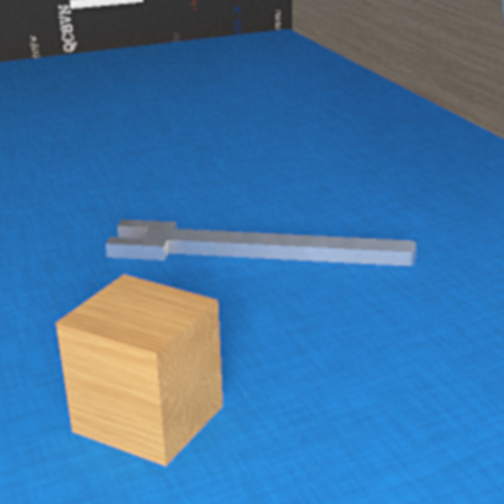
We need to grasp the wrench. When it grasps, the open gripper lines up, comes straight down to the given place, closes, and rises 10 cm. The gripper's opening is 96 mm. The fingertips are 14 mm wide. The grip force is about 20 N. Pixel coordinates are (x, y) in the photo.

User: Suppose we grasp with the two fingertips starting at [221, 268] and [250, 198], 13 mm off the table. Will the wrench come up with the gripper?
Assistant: No.
